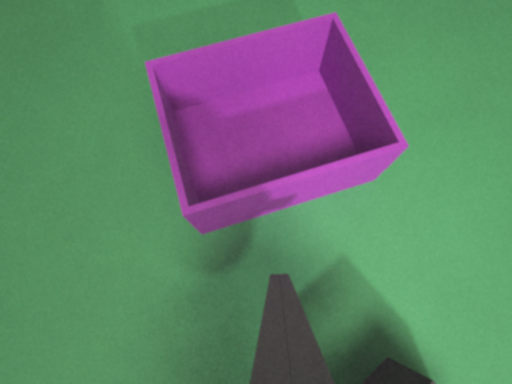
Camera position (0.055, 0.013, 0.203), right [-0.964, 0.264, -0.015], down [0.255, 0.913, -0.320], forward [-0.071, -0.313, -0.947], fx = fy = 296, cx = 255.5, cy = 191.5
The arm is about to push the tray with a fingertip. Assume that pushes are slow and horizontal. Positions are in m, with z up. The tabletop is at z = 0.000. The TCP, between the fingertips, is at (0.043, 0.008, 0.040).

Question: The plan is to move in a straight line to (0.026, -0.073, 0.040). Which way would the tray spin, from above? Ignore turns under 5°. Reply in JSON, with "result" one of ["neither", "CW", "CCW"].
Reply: {"result": "neither"}

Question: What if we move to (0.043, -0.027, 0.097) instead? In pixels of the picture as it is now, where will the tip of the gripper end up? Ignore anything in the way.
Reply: (261, 177)

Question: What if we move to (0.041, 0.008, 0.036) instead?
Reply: (282, 273)

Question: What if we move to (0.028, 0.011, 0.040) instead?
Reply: (307, 273)

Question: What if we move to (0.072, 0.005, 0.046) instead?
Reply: (224, 283)

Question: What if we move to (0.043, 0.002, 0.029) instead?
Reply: (275, 266)

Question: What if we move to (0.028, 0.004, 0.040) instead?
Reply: (304, 259)

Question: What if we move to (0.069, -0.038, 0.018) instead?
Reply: (217, 217)
